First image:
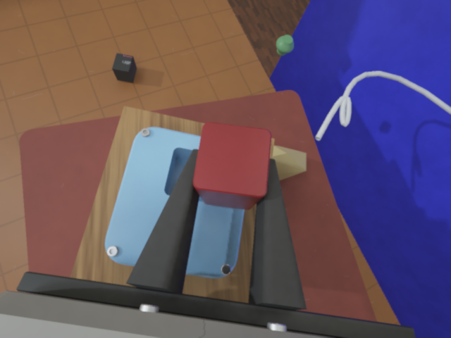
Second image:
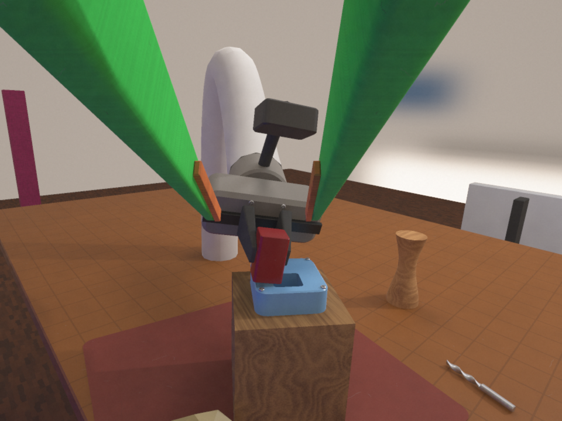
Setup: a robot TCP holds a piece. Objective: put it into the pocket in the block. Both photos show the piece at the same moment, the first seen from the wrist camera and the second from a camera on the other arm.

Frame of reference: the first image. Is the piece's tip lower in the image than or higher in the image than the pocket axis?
lower

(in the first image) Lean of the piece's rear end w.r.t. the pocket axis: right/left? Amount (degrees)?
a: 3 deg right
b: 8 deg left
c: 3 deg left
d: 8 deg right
b

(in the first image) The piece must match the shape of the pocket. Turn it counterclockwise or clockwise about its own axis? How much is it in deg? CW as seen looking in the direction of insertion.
2 deg clockwise
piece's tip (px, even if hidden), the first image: (230, 182)
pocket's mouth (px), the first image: (193, 174)
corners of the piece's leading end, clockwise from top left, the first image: (210, 157), (256, 163), (251, 209), (203, 203)
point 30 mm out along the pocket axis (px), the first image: (195, 159)
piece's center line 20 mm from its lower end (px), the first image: (231, 173)
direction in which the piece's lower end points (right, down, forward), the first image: [-0.01, 0.27, 0.96]
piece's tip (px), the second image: (265, 277)
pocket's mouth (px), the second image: (286, 279)
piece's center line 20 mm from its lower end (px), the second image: (268, 257)
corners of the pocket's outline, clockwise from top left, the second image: (270, 273), (297, 272), (304, 286), (274, 287)
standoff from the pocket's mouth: 3 mm
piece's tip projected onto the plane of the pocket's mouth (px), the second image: (265, 279)
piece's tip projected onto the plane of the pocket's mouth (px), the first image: (229, 183)
